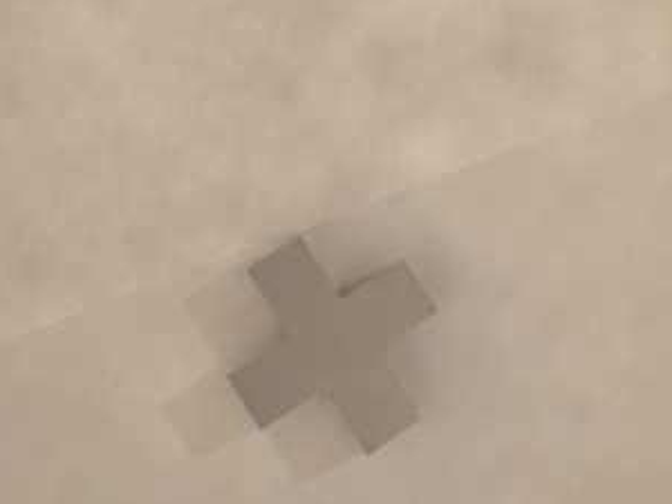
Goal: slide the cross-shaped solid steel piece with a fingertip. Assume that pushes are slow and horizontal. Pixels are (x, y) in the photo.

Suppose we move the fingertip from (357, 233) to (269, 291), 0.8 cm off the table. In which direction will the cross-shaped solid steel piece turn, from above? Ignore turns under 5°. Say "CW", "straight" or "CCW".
CCW
